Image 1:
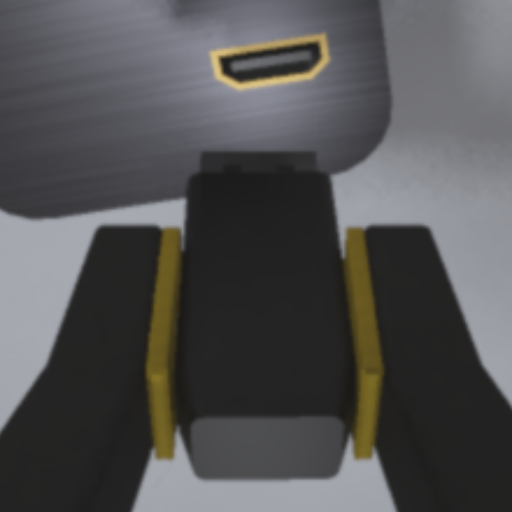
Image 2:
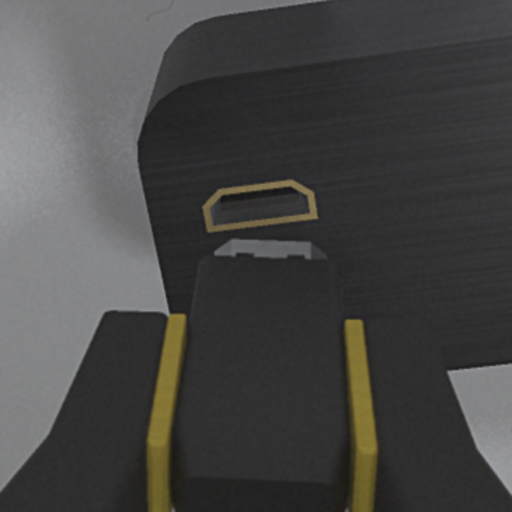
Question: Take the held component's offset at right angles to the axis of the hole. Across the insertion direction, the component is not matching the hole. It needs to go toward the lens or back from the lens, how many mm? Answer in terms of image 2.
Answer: Back from the lens, 3.6 mm.
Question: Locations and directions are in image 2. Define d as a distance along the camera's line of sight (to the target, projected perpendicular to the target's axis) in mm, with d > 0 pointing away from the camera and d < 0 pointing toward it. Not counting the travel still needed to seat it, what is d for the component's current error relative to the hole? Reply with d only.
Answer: -3.6
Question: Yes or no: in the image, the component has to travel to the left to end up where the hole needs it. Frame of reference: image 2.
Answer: Yes
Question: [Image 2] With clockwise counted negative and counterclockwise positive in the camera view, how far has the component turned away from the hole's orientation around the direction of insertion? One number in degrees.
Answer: -10.0°
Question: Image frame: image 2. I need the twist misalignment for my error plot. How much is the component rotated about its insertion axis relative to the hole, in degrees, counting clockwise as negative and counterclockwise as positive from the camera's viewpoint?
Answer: -10.0°
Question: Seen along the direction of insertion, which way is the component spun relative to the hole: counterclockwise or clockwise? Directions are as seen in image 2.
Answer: It's spun clockwise.
